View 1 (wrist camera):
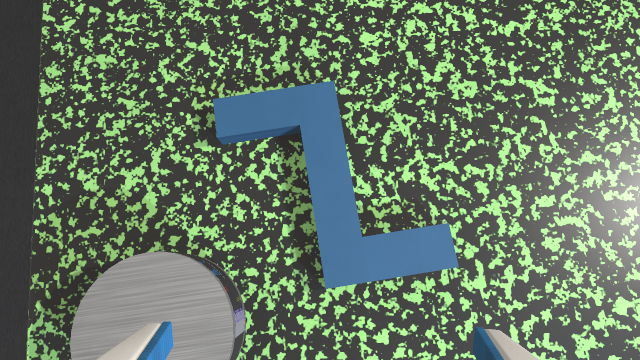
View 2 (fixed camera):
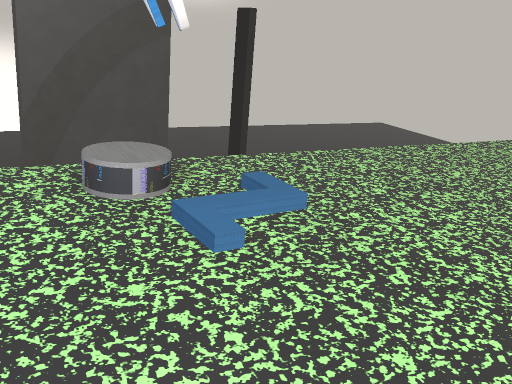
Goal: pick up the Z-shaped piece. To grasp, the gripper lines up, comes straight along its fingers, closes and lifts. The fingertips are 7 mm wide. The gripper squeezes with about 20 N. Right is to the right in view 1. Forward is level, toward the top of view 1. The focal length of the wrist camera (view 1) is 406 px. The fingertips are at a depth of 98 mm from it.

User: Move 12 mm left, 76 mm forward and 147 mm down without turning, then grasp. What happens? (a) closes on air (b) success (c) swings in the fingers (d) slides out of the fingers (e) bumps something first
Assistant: b
